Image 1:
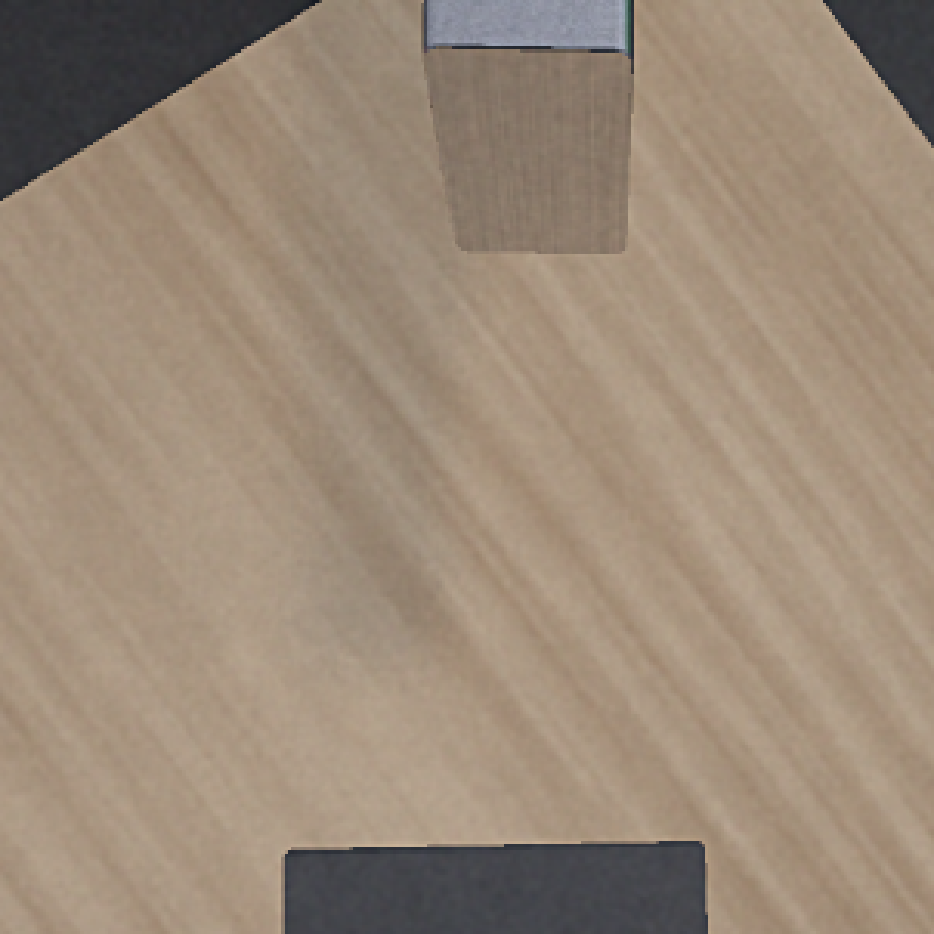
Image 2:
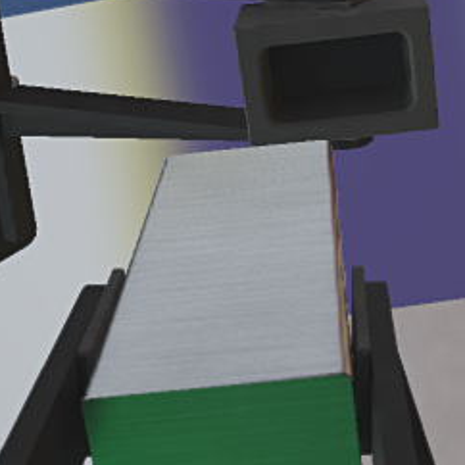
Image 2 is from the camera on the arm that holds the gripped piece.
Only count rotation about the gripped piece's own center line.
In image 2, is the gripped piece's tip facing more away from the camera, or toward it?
away
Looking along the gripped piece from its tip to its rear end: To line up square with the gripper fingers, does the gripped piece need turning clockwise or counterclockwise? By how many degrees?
5° counterclockwise
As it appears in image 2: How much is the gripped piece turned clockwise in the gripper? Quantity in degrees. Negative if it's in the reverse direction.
-5
